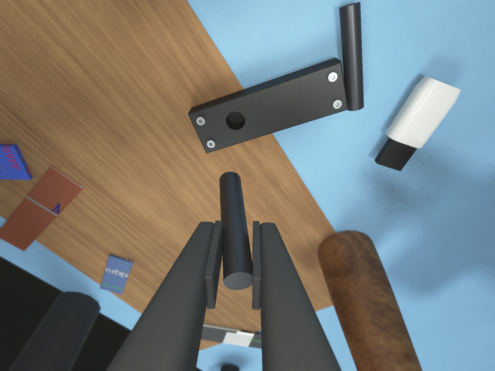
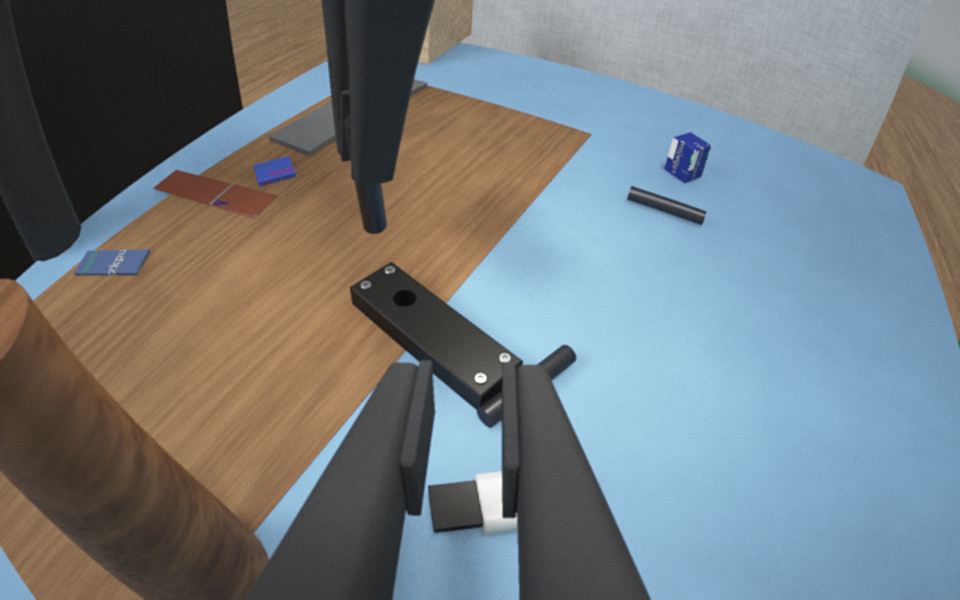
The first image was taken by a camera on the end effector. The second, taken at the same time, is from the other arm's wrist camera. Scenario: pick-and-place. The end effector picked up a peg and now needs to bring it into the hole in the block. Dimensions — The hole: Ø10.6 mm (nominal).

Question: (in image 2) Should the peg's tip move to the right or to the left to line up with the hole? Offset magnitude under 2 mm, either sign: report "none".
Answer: right
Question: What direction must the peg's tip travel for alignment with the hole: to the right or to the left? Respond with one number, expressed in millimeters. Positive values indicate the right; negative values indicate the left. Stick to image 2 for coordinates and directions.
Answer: 10.0
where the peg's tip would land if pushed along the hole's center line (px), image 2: (382, 304)
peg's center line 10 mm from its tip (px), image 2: (372, 206)
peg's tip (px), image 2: (375, 225)
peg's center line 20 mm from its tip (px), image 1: (232, 212)
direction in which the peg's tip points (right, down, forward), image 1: [-0.10, -0.63, 0.77]
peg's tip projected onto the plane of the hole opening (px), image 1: (235, 138)
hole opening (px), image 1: (235, 120)
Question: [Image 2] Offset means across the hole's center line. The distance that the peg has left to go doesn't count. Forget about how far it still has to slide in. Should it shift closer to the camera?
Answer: No
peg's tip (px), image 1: (230, 180)
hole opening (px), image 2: (404, 298)
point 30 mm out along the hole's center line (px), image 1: (232, 144)
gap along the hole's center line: 44.4 mm
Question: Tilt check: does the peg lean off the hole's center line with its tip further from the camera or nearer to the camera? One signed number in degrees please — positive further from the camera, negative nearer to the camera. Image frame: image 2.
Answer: 8
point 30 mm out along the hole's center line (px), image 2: (401, 246)
